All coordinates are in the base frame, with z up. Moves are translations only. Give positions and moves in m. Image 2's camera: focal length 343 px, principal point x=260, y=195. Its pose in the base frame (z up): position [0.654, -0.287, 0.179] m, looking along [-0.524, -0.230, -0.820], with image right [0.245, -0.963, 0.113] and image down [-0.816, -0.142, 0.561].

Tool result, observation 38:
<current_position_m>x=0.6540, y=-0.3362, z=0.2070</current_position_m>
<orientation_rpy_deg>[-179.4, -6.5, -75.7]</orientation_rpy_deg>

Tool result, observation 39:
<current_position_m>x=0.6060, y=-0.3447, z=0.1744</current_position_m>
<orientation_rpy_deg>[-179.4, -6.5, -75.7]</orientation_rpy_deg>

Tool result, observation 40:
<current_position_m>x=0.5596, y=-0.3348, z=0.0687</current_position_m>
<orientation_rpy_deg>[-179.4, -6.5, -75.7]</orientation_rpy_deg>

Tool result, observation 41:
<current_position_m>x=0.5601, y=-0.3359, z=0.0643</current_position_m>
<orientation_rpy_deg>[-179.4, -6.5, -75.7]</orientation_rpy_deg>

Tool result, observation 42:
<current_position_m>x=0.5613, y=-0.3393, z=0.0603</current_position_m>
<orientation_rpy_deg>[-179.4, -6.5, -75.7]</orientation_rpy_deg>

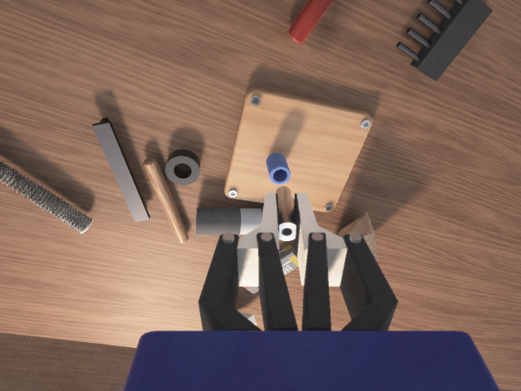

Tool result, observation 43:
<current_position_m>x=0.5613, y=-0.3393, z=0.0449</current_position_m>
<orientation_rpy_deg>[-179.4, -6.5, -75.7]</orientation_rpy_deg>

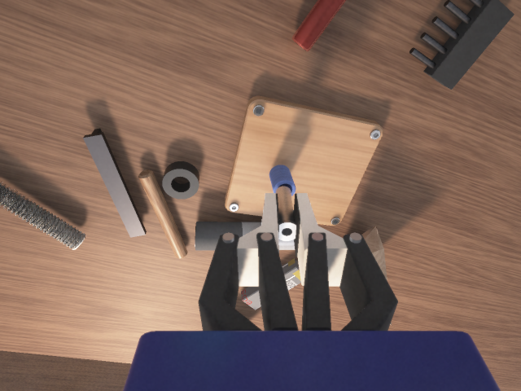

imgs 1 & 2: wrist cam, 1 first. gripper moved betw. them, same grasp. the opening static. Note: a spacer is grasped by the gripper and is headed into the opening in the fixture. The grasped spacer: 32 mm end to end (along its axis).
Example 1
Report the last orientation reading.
[-179.4, -6.5, -75.7]
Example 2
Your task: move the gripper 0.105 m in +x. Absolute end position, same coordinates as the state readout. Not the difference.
x=0.6663, y=-0.3393, z=0.0449
